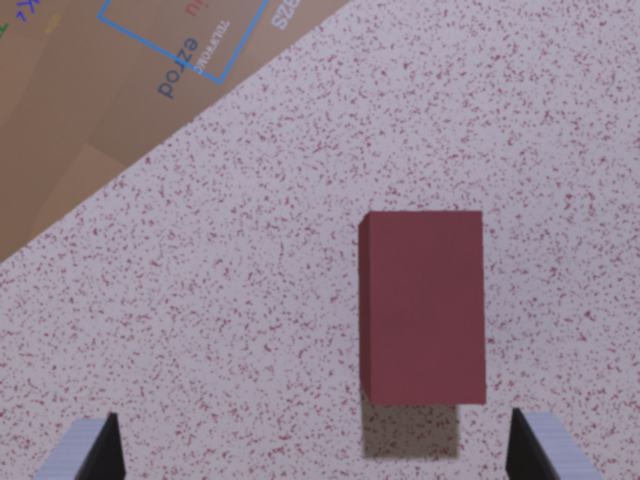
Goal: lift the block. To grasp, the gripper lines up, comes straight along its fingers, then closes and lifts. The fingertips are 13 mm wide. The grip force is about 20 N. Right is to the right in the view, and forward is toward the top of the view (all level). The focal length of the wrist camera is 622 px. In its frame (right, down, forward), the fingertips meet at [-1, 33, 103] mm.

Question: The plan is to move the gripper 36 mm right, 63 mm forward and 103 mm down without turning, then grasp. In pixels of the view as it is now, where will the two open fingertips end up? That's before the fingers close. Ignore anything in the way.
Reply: [327, 174] and [517, 172]

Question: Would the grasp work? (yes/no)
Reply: no

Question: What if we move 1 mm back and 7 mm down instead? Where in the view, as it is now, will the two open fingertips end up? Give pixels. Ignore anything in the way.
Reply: [135, 436] and [495, 431]

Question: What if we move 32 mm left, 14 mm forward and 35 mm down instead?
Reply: [26, 339] and [314, 335]

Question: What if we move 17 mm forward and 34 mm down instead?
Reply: [171, 324] and [459, 320]
